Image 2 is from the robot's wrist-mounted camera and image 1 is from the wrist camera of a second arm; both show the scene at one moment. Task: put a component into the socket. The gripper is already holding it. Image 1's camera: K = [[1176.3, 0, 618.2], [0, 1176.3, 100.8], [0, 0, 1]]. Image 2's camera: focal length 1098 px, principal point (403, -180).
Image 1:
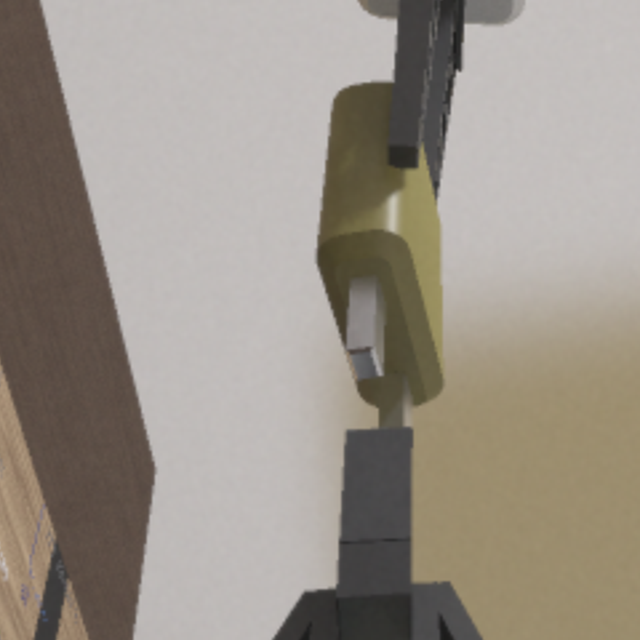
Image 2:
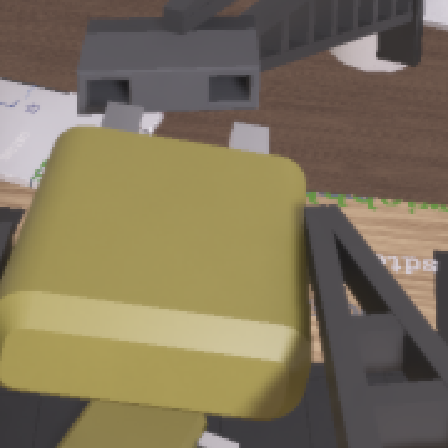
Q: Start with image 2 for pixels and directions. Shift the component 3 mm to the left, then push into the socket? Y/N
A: No. Swing the component's back end 4° to the right, pivoting on its tip. Turn it 11° anticlockwise, as seen from its back end. Then make that move, and push it straight in.
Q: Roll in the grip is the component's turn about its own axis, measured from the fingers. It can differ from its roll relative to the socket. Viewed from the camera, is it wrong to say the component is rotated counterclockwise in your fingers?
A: Yes
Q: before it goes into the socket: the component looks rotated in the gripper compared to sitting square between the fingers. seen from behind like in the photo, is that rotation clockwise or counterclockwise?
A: clockwise
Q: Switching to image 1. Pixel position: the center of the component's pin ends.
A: (379, 415)
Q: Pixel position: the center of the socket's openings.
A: (380, 496)
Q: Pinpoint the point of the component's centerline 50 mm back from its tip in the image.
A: (387, 198)
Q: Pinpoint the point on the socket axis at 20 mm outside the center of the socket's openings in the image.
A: (384, 381)
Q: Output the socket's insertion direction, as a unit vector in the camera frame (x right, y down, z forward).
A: [0.13, 0.63, -0.76]
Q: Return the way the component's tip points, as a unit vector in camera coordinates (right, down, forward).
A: [0.13, 0.58, -0.81]
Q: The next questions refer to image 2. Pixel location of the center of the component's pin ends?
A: (187, 123)
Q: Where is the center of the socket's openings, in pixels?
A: (169, 91)
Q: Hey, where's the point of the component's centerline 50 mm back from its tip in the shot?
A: (156, 313)
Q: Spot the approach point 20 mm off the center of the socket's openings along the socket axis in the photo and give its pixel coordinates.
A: (166, 148)
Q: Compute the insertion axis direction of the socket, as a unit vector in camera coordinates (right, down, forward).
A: [-0.18, -0.24, 0.96]
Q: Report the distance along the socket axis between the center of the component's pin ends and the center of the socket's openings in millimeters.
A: 11 mm
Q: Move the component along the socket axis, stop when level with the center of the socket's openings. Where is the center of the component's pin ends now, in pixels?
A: (188, 92)
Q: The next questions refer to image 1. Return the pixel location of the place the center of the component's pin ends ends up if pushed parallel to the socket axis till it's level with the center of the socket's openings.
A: (377, 482)
